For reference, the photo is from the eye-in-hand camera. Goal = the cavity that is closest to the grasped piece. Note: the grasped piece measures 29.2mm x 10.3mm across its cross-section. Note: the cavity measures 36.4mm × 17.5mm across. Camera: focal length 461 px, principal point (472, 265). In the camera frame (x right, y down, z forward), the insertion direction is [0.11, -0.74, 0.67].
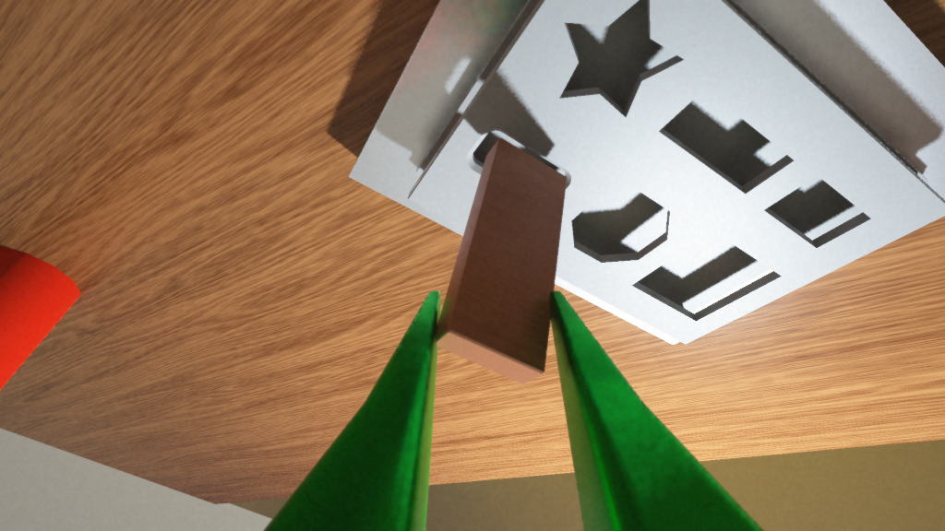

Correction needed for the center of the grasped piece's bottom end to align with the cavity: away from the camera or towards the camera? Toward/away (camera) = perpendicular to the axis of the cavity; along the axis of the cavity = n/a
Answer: Away
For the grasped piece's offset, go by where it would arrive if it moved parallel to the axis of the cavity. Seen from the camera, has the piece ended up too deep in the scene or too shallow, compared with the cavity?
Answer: Too shallow
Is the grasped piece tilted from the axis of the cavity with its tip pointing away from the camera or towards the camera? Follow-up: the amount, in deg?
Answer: Towards, 4 deg
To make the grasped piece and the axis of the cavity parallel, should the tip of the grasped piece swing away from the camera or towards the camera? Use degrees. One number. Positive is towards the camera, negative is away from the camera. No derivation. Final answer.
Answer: -4
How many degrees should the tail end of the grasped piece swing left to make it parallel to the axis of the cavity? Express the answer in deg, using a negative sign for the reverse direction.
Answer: -5
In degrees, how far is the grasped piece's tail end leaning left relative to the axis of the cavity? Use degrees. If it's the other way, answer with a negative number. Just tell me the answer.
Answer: 5
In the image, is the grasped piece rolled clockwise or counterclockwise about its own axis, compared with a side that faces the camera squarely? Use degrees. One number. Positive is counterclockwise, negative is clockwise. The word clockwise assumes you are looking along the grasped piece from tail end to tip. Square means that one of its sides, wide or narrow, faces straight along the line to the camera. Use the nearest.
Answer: -25
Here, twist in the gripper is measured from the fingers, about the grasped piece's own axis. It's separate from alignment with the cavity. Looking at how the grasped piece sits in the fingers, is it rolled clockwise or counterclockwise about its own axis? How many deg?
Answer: Clockwise, 29 deg
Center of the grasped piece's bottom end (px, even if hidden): (526, 166)
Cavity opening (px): (519, 170)
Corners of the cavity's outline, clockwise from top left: (492, 129), (570, 178), (542, 205), (467, 162)
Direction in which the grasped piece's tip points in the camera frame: [0.20, -0.77, 0.61]
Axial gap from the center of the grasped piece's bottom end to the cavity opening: 0.0067 m
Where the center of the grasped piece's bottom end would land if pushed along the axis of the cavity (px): (527, 155)
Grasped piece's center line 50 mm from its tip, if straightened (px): (521, 266)
